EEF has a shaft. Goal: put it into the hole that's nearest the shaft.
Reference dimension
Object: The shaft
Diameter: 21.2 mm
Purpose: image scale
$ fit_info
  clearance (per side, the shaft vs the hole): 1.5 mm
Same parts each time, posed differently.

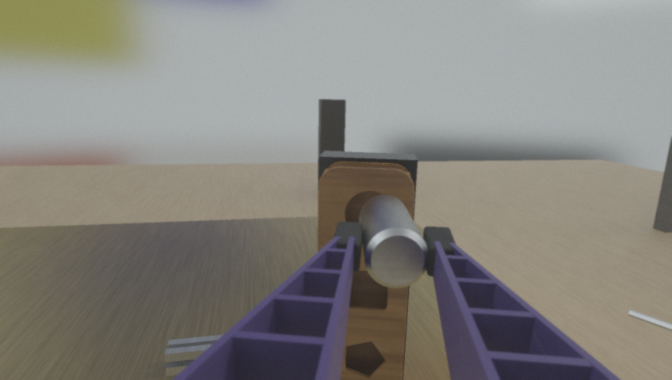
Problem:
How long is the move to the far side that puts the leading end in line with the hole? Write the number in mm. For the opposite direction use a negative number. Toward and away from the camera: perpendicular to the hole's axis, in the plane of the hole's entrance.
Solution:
3.7
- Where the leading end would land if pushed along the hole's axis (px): [383, 208]
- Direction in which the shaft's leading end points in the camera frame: [0.02, -0.22, 0.98]

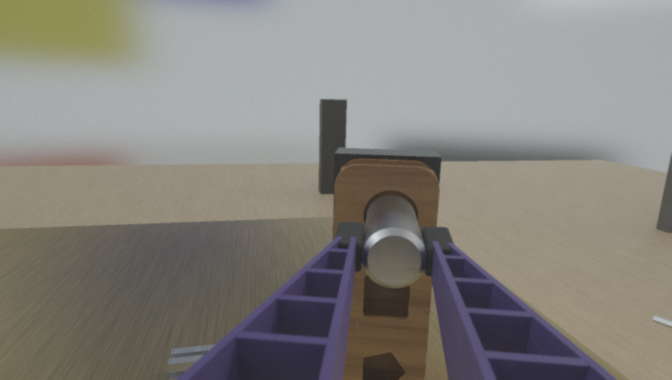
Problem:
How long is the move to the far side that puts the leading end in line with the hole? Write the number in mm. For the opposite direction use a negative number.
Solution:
0.0
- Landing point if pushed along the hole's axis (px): [390, 216]
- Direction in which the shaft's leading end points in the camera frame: [0.11, -0.22, 0.97]

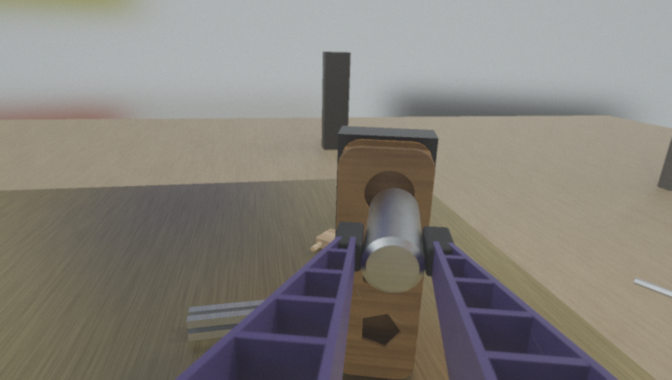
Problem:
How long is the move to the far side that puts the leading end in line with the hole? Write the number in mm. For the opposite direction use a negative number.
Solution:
-0.4
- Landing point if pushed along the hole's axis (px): [393, 195]
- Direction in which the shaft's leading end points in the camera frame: [0.14, -0.35, 0.93]

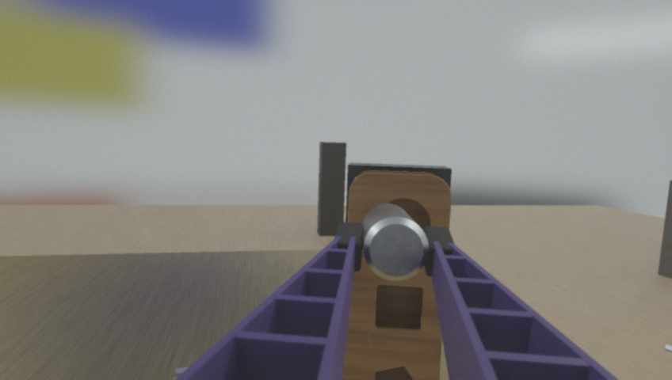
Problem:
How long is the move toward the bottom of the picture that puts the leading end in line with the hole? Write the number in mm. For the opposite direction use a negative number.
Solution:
-0.3
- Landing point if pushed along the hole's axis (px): [386, 225]
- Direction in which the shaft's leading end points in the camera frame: [0.06, -0.06, 1.00]

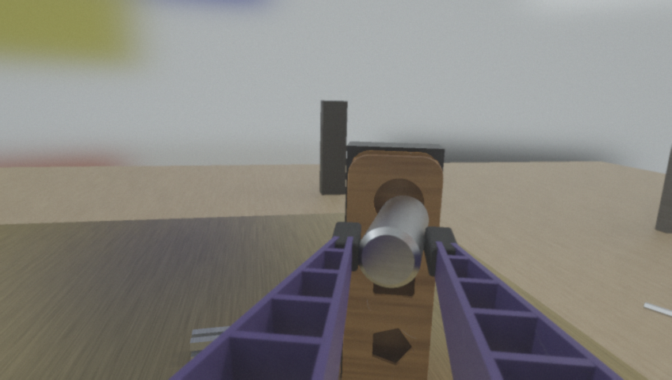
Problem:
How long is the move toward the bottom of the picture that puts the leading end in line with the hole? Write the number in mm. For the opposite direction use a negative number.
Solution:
-1.7
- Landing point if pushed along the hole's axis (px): [401, 206]
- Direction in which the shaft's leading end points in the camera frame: [0.26, -0.21, 0.94]

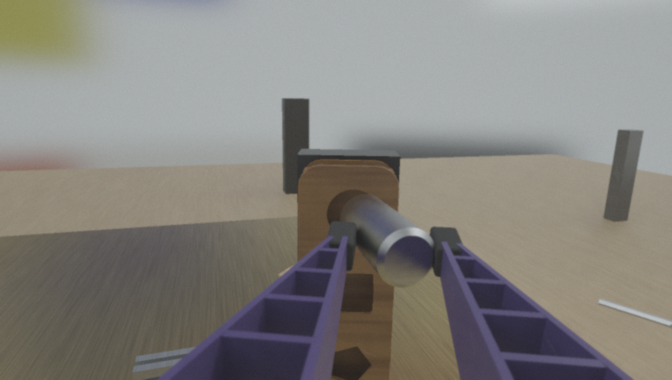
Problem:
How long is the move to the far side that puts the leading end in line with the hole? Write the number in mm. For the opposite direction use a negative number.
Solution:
1.0
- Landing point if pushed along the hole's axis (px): [361, 212]
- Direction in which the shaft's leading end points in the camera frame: [-0.25, -0.23, 0.94]

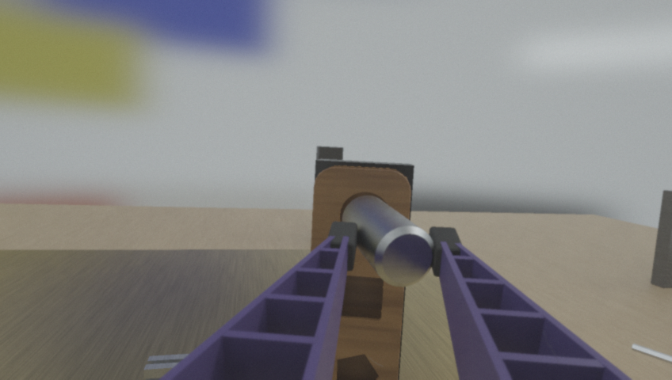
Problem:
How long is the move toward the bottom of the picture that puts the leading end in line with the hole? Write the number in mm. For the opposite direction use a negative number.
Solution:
1.9
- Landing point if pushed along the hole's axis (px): [365, 213]
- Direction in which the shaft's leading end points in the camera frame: [-0.21, -0.20, 0.96]

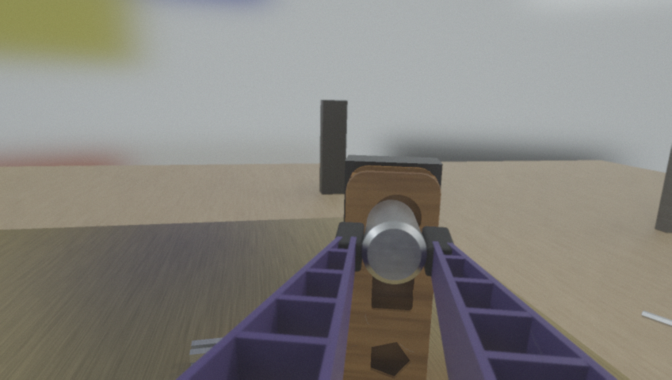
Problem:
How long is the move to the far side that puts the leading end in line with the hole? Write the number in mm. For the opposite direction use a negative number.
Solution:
4.0
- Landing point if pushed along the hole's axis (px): [390, 211]
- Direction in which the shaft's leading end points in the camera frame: [0.11, -0.13, 0.99]
